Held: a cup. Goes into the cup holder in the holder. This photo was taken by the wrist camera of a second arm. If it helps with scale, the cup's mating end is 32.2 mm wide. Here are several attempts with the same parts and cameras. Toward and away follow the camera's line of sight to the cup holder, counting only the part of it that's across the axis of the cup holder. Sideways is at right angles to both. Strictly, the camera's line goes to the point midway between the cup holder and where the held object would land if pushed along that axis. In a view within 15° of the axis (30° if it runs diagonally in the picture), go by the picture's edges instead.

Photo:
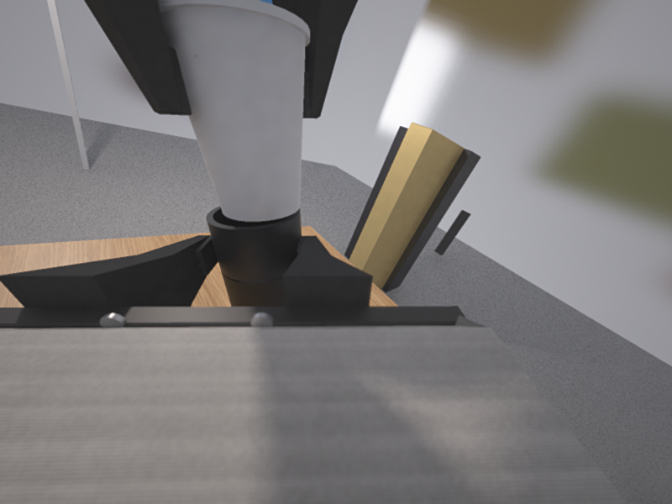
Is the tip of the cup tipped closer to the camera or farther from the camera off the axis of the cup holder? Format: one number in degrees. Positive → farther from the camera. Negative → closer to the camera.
0
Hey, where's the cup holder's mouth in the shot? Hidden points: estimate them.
(255, 211)
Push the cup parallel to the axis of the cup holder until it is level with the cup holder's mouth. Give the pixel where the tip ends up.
(263, 211)

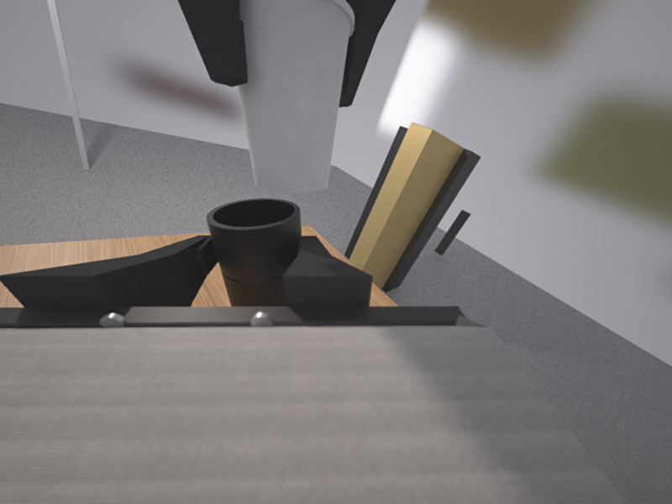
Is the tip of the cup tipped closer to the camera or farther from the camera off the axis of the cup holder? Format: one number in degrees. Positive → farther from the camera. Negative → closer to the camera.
-4
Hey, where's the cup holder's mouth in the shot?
(255, 211)
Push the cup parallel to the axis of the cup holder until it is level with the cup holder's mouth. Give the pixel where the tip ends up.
(293, 205)

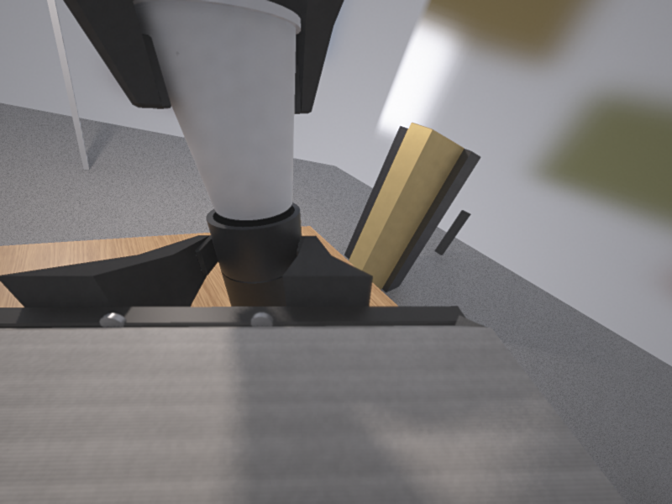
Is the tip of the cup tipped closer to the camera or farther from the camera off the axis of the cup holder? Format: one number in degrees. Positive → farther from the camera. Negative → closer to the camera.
6
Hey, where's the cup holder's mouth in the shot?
(255, 211)
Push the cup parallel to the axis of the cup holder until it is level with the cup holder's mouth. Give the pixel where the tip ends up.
(256, 211)

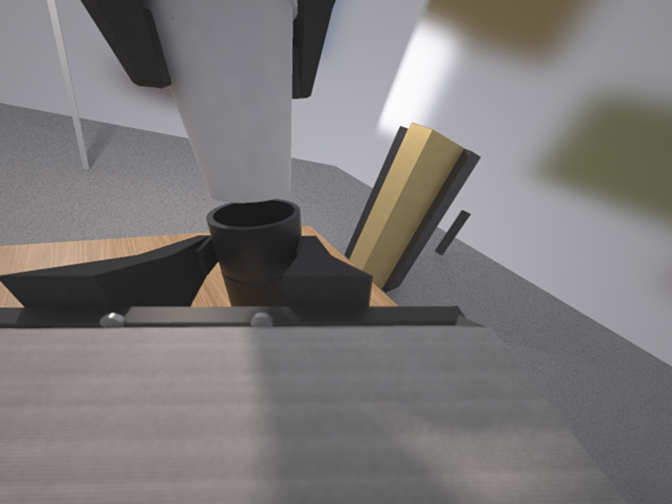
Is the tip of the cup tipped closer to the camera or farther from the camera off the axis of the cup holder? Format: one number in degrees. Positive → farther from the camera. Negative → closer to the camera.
0
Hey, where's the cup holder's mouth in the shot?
(255, 211)
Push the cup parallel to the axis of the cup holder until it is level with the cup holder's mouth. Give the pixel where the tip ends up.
(255, 211)

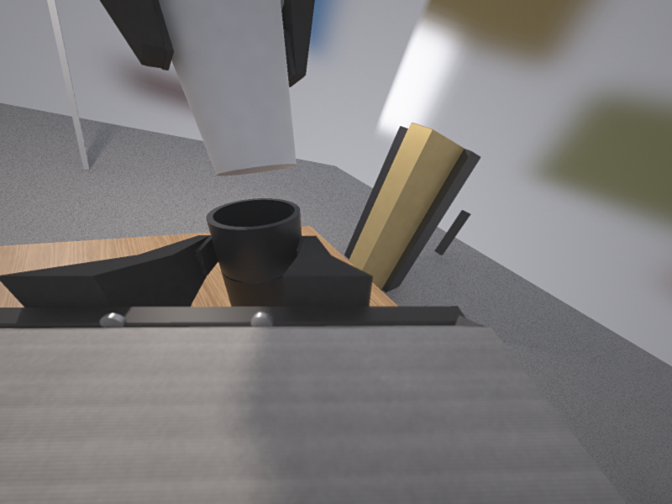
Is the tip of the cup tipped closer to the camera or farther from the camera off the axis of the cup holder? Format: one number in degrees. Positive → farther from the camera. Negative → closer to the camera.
-14
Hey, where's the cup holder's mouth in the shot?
(255, 211)
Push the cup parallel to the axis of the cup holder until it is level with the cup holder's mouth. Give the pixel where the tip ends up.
(264, 208)

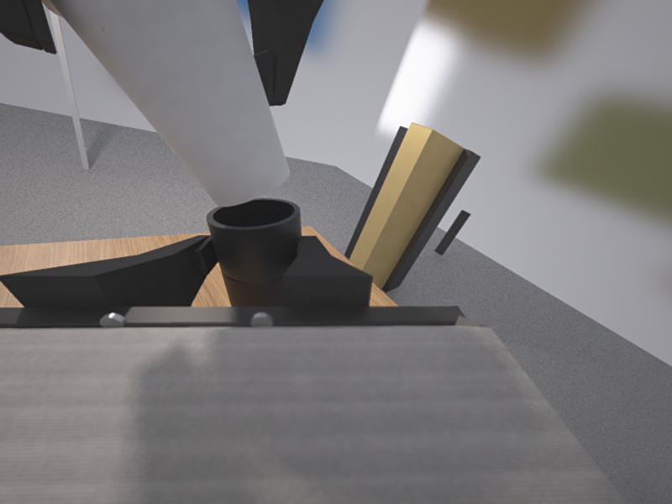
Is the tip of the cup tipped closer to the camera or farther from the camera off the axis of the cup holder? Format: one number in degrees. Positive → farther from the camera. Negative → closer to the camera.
2
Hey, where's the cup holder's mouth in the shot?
(255, 211)
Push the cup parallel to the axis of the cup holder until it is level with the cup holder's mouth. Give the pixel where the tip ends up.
(257, 212)

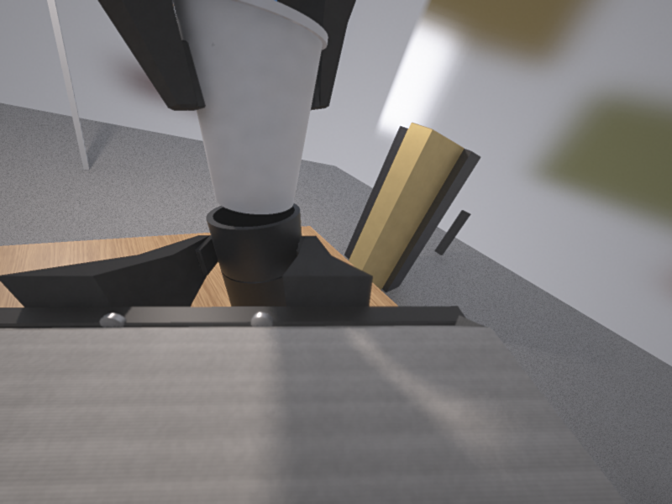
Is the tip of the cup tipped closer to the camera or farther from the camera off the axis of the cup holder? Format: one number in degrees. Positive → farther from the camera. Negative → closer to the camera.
5
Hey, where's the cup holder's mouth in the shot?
(255, 211)
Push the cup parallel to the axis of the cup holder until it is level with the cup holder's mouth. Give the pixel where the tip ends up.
(258, 209)

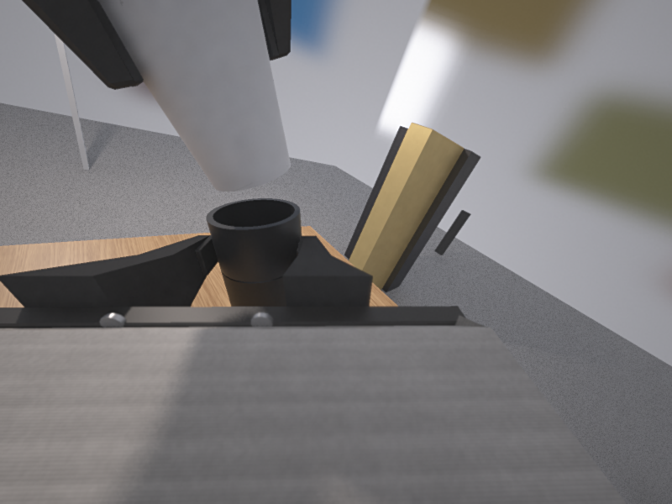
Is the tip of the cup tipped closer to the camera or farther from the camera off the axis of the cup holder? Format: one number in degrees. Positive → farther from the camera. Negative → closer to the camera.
6
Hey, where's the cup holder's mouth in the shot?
(255, 211)
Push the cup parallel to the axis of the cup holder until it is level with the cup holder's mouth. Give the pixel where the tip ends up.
(258, 209)
